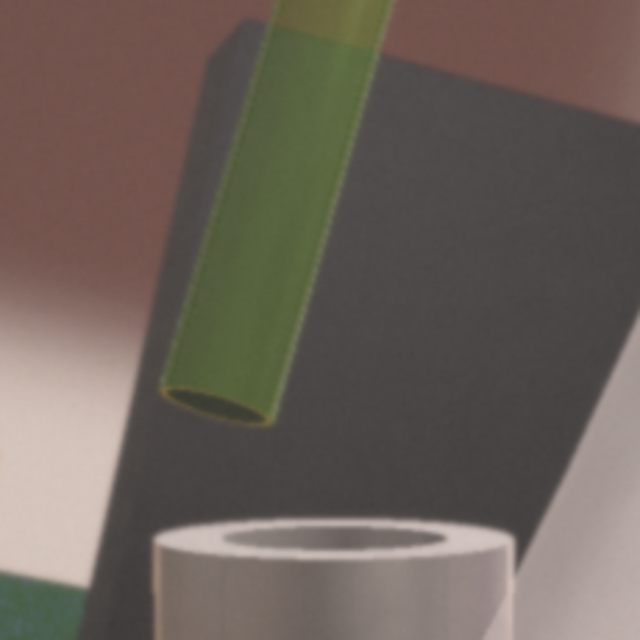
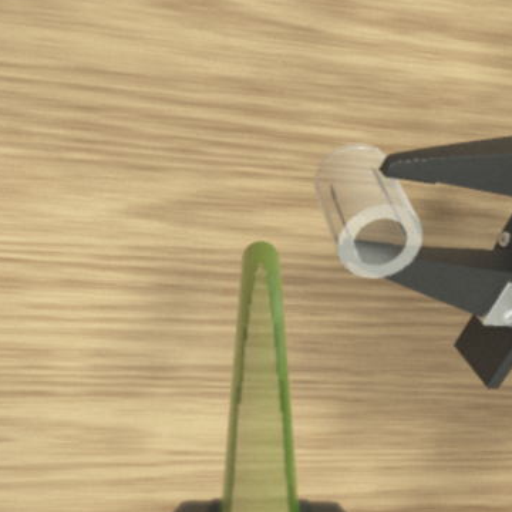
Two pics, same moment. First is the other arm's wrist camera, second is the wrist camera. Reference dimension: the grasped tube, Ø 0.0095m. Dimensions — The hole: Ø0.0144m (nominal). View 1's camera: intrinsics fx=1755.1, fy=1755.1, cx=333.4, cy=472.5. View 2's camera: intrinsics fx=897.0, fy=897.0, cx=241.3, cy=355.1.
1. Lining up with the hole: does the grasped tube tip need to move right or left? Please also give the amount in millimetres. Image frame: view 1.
right, 8 mm
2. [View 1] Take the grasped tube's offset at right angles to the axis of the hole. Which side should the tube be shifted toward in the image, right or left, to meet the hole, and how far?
Right, 8 mm
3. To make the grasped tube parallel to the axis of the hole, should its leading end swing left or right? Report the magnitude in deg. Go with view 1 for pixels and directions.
right, 16 degrees
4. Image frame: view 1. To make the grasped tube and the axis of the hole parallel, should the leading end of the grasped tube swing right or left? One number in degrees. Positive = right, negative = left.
16
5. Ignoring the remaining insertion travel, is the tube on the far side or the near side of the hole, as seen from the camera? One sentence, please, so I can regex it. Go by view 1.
It is on the far side.
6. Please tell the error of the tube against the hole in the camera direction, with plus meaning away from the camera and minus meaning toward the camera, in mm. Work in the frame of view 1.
+31 mm
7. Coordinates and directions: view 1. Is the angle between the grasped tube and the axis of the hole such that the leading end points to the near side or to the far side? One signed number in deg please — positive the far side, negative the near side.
-14
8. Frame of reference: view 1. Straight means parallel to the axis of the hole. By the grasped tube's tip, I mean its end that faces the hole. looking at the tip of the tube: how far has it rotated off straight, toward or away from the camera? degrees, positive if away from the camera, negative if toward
-14°
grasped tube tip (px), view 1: [216, 406]
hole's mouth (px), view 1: [333, 537]
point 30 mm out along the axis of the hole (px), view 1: [333, 54]
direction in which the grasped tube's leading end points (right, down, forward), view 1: [-0.26, 0.95, -0.17]
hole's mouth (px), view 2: [380, 242]
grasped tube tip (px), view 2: [260, 259]
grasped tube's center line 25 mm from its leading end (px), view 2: [260, 287]
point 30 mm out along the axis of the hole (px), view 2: [410, 311]
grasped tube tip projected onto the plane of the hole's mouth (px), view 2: [256, 244]
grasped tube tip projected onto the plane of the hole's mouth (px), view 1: [216, 495]
